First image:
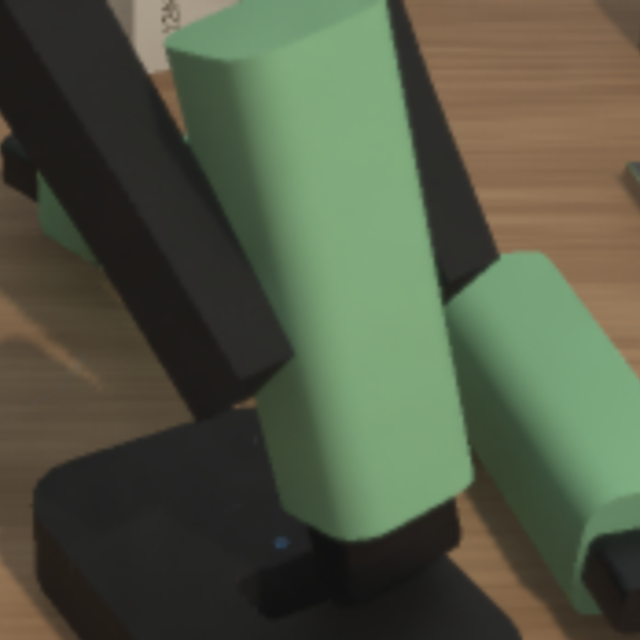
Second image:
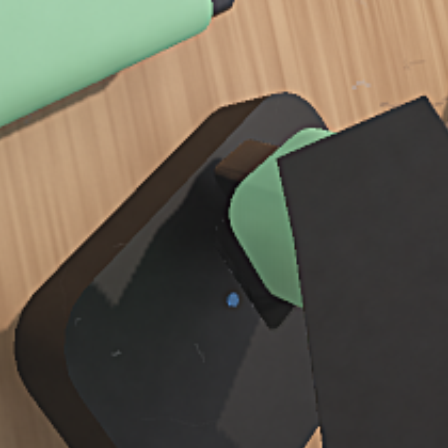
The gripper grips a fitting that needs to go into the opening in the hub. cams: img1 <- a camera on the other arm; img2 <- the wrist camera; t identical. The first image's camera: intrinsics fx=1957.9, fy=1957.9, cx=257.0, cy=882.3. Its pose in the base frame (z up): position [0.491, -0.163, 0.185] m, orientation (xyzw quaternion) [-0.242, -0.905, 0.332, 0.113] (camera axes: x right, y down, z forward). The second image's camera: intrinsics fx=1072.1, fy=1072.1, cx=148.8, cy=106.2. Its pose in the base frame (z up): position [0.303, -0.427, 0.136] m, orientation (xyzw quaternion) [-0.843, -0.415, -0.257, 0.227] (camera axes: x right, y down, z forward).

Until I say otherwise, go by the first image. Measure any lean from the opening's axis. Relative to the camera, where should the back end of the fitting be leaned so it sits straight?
Toward the camera
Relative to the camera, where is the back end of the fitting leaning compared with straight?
Away from the camera
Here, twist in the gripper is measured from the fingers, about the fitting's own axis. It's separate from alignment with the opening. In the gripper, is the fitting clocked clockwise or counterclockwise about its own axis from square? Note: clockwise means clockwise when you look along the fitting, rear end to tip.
counterclockwise
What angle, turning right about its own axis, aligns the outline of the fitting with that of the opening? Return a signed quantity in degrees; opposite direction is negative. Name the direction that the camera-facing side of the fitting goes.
-3
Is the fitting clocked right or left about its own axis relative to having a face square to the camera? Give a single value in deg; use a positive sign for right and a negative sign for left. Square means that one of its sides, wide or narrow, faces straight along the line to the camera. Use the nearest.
29
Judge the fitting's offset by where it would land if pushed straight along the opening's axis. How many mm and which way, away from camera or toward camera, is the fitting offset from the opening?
1.7 mm away from the camera.
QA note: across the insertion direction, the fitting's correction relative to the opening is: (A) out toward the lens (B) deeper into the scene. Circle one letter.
A
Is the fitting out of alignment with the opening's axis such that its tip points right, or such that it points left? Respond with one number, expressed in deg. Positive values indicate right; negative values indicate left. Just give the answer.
17
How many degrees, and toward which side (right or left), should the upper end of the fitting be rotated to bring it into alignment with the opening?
17° to the right
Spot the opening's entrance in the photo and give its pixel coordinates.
(311, 577)
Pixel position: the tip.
(392, 563)
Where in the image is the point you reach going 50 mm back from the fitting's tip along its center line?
(312, 201)
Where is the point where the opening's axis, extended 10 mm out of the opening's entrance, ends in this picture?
(316, 518)
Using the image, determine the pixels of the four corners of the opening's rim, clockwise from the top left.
(230, 579), (354, 535), (392, 575), (267, 621)
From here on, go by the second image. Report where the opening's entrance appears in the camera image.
(258, 266)
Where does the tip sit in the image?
(255, 198)
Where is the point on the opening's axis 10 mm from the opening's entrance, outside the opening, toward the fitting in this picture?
(305, 263)
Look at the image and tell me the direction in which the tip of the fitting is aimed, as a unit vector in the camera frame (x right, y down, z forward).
[-0.50, -0.12, 0.86]
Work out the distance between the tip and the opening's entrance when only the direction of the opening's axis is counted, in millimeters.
2.4 mm
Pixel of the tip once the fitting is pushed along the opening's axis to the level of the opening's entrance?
(245, 200)
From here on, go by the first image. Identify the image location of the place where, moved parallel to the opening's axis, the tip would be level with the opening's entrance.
(390, 577)
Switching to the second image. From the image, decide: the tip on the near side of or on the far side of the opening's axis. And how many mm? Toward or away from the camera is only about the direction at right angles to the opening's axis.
near side, 1.2 mm
